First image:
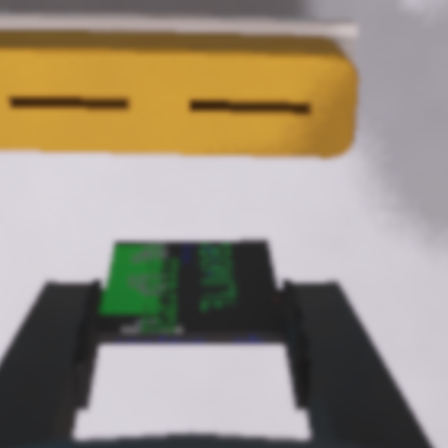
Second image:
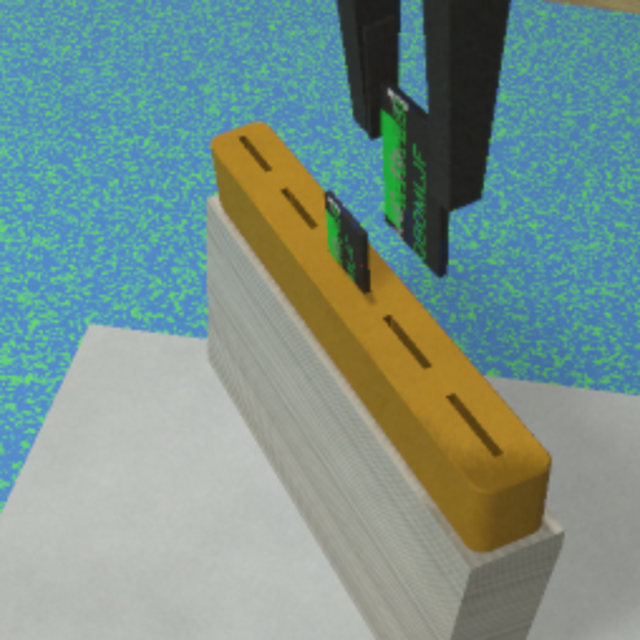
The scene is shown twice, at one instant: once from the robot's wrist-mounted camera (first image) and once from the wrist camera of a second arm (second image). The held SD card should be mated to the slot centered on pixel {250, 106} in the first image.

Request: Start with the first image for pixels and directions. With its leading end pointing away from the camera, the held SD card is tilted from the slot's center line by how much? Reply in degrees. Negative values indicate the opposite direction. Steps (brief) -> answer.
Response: If it were straight, the held SD card would be seen about 22° from end-on
It's seen about 22° from end-on
Its rear end leans 22 - 22 = 0°
Answer: 0

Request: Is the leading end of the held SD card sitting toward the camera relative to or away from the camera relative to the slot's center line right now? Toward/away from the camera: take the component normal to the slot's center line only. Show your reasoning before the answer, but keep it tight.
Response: The first image: leading end at x=191, y=245, slot at x=250, y=106
The second image: leading end at x=415, y=248, slot at x=474, y=424
Let g be the gap along the axis, d the offset away from the first image's camera, and s the offset to the right in the first image
s ≈ -12.8 mm
In the first image it looks 18.6 mm out along the axis: 0.24 g + 0.96 d + 0.13 s = 18.6
In the second image it looks 37.5 mm out along the axis: 0.71 g - 0.45 d - 0.55 s = 37.5
Solving: g = 48.6 mm, d = 9.0 mm
Answer: Away

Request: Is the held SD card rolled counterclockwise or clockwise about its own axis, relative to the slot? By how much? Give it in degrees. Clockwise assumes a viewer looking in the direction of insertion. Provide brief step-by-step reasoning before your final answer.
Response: Across its leading end, its midline runs from x=114, y=245 to x=268, y=244
Matched to the slot, that would run from x=114, y=243 to x=268, y=246
So it's rolled about 1° counterclockwise
Answer: Counterclockwise, 1°
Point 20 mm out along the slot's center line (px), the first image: x=256, y=133
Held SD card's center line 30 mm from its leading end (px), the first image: x=192, y=332
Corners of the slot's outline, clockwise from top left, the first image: x=189, y=99, x=312, y=102, x=311, y=114, x=188, y=111
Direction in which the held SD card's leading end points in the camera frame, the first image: [0.00, -0.29, 0.96]
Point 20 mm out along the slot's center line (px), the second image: x=477, y=363
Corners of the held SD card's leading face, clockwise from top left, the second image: x=384, y=222, x=393, y=218, x=447, y=275, x=438, y=279
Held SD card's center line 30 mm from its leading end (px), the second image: x=415, y=116
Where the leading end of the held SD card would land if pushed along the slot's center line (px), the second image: x=415, y=411
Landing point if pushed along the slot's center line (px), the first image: x=191, y=155
